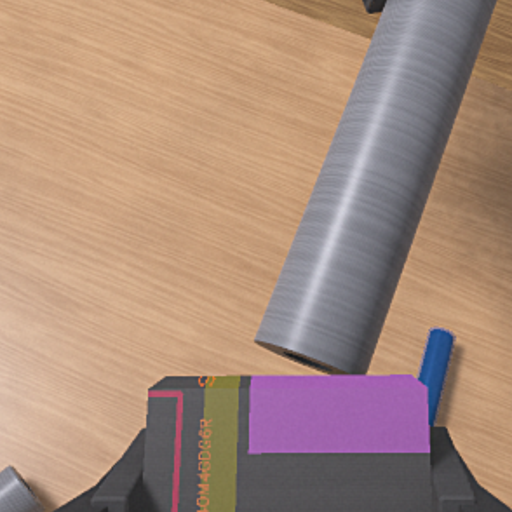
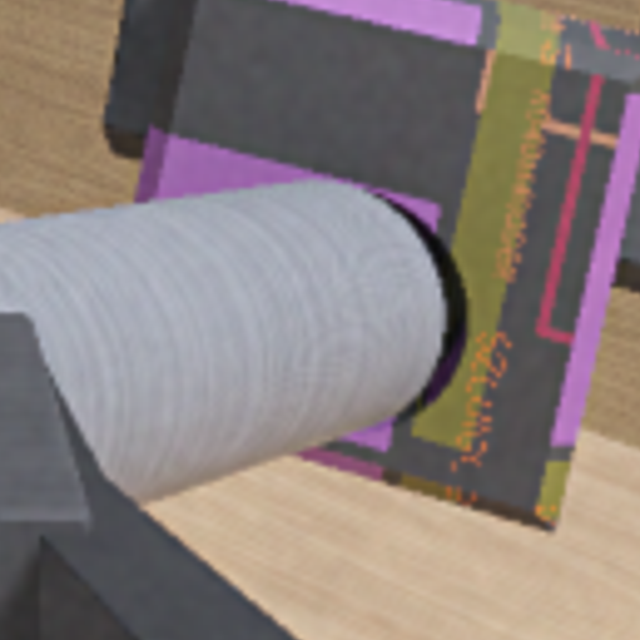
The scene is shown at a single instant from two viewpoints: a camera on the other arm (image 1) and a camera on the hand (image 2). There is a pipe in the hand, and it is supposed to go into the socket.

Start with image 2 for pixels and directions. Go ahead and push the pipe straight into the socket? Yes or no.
No. Tilt the pipe's tail end 20° right and 5° down in the image, pivoting on its leading end. Move the pipe 1.2 mm right and 1.8 mm down in the image. Then guide it straight in.
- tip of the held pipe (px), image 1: [308, 362]
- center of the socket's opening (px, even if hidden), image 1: [301, 391]
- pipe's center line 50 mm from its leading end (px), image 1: [385, 153]
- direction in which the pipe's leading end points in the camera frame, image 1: [-0.35, 0.90, -0.27]
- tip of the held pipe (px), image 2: [324, 304]
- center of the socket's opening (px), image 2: [339, 309]
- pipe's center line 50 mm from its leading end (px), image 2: [81, 362]
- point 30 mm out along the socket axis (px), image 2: [319, 386]
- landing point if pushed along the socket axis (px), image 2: [328, 290]
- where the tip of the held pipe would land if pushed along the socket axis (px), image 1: [308, 390]

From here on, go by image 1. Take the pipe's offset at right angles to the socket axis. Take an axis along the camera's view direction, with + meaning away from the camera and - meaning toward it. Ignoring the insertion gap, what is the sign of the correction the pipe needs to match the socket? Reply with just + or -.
+

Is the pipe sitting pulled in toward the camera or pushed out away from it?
Pulled in toward the camera, 1.6 mm.

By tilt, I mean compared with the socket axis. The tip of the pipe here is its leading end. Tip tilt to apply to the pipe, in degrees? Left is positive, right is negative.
-21°
